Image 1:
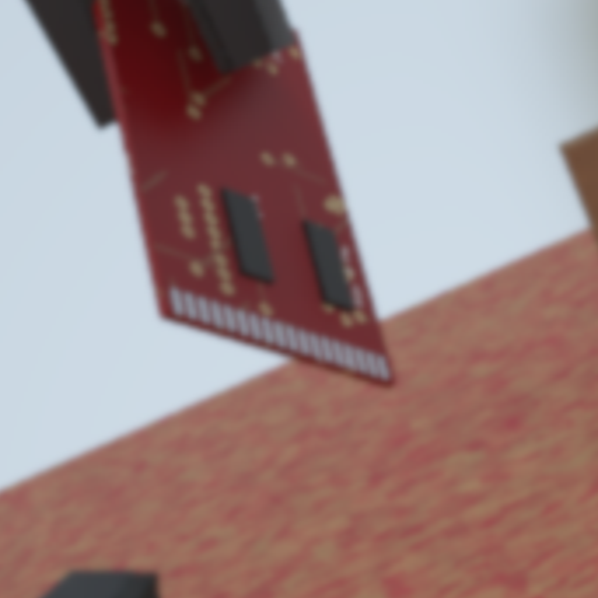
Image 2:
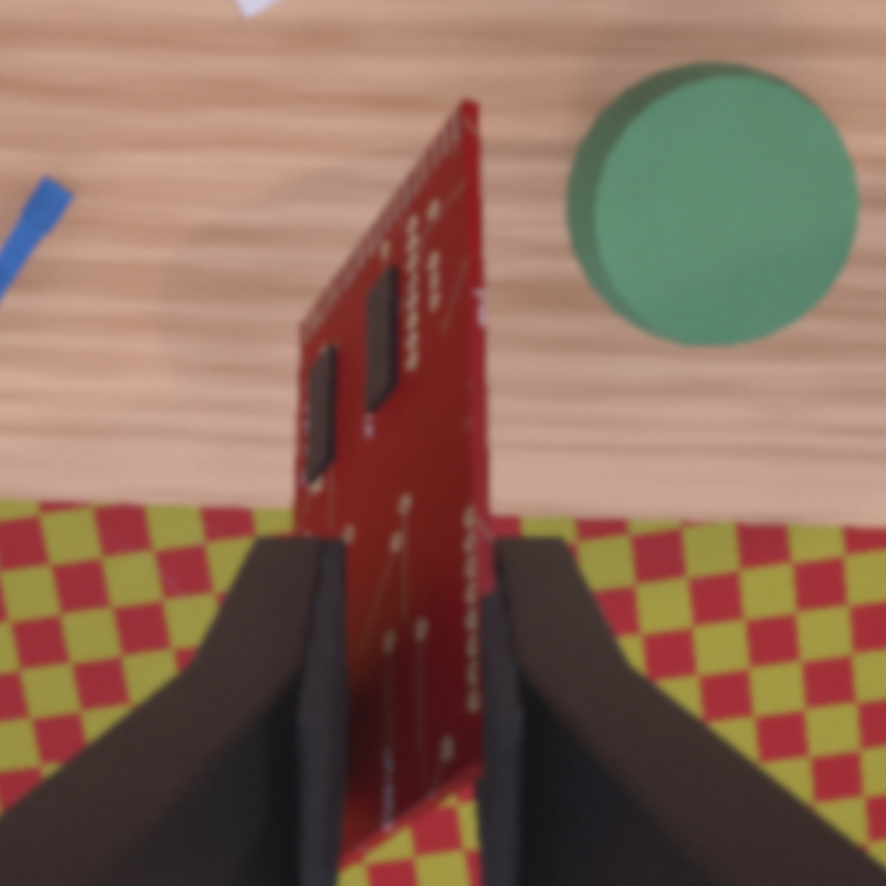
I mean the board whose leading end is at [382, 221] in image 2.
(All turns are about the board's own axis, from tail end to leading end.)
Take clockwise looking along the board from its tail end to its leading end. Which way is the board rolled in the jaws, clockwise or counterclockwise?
Clockwise
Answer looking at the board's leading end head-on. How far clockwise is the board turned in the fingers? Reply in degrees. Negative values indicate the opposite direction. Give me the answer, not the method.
-26
